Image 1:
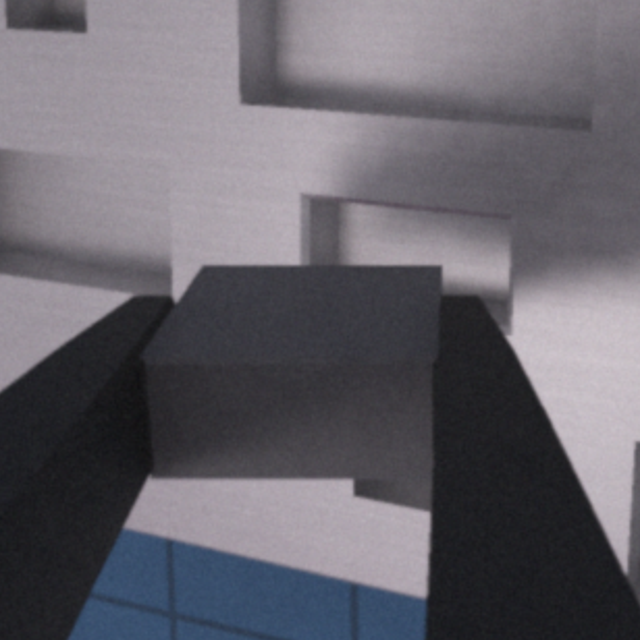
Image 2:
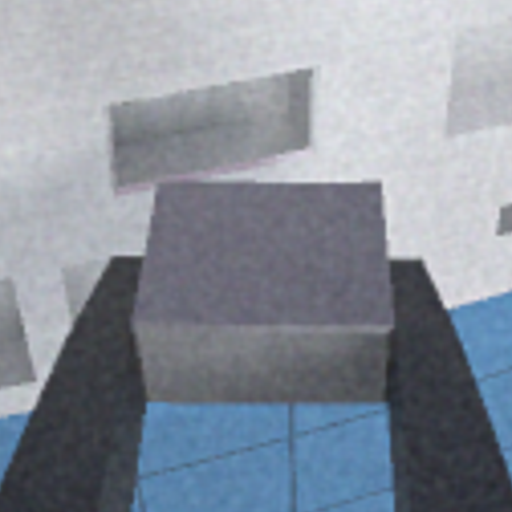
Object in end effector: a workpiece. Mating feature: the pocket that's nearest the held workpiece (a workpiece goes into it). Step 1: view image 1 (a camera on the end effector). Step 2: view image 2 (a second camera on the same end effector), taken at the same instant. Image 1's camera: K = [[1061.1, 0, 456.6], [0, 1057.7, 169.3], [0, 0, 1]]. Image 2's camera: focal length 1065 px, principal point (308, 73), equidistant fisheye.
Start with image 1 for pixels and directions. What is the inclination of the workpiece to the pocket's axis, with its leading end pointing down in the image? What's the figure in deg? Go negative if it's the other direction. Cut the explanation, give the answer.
-4
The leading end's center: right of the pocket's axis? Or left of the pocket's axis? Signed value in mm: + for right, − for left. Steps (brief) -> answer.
Leading end at (324, 315), pocket at (403, 262)
Gap along the axis ≈ 24.4 mm
Pushed straight in, it lands at (394, 268)
Its miss has a component of 9.4 px left
Scale that way ≈ 5.83 px/mm
Offset = 9.4 / 5.83 = 1.6 mm
Final answer: -1.6
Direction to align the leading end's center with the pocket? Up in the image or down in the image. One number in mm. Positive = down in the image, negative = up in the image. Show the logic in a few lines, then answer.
Leading end at (324, 315), pocket at (403, 262)
Gap along the axis ≈ 24.4 mm
Pushed straight in, it lands at (394, 268)
Its miss has a component of 7.0 px down in the image
Scale that way ≈ 6.04 px/mm
Offset = 7.0 / 6.04 = 1.2 mm
Final answer: -1.2
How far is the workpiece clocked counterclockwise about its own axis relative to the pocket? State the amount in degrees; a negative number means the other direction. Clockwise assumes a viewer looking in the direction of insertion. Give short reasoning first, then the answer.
Across its leading end, its midline runs from (212, 315) to (437, 315)
Matched to the pocket, that would run from (212, 313) to (437, 316)
So it's rolled about 1° counterclockwise
Final answer: +1
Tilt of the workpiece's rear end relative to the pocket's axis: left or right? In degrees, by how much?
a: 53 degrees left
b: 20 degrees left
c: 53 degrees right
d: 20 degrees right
d
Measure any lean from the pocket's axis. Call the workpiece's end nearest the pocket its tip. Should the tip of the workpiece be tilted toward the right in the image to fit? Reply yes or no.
yes
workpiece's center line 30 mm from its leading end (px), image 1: (292, 419)
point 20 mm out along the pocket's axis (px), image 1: (348, 299)
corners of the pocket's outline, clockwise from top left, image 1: (306, 199), (509, 221), (505, 328), (306, 300)
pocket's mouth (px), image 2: (215, 132)
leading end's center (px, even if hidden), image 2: (270, 219)
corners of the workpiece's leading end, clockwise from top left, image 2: (163, 182), (376, 182), (373, 253), (170, 253)
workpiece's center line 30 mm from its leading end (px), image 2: (264, 366)
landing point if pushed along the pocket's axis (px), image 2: (224, 124)
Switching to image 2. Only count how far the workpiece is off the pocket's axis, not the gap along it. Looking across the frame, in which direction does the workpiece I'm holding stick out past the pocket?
To the right.
